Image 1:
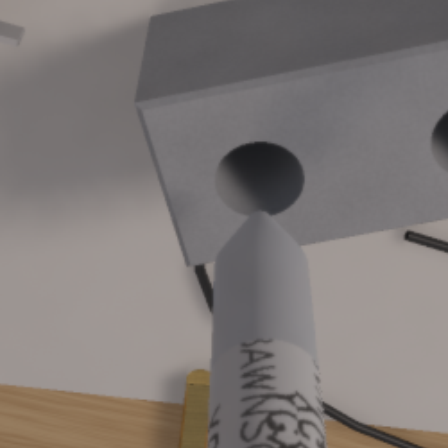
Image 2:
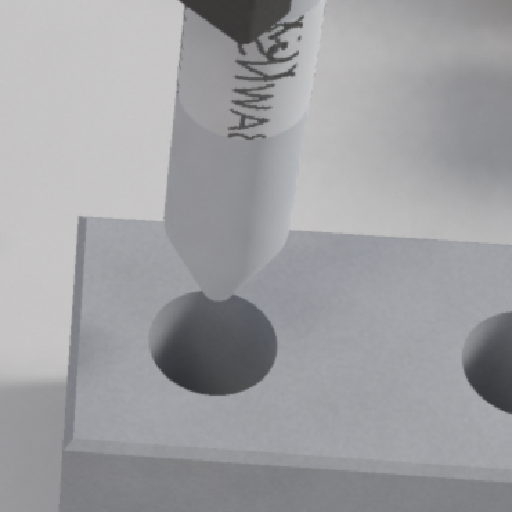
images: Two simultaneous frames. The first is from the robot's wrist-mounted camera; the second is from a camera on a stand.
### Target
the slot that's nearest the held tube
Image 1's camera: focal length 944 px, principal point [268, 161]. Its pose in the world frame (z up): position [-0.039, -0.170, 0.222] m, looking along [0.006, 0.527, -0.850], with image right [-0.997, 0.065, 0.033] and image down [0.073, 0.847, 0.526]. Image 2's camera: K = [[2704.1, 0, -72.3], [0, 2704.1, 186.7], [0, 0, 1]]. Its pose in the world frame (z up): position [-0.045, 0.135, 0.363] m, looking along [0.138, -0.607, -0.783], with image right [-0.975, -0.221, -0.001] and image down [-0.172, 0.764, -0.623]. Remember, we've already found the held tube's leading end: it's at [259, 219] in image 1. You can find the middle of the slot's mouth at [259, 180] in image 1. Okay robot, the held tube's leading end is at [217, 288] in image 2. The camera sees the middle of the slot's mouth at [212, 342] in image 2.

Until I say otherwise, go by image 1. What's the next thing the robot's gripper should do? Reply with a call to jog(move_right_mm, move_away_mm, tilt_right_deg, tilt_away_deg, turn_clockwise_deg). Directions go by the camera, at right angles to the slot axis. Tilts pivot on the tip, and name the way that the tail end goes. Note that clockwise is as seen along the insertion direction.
jog(0.3, -0.4, 0, 0, 0)
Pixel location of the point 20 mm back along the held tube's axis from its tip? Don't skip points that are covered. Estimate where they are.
[262, 292]
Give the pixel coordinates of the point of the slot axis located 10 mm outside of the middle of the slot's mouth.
[260, 210]
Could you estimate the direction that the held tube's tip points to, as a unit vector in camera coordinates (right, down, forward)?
[-0.03, -0.53, 0.85]
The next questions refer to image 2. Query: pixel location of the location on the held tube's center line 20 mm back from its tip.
[230, 191]
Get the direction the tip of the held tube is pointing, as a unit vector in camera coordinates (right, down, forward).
[0.01, 0.62, 0.78]
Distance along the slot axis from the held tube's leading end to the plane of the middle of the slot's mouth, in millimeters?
12.3 mm
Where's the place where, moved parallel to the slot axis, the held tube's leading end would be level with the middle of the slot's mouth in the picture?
[210, 344]
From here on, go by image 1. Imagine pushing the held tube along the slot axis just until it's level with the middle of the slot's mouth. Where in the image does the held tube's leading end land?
[258, 182]
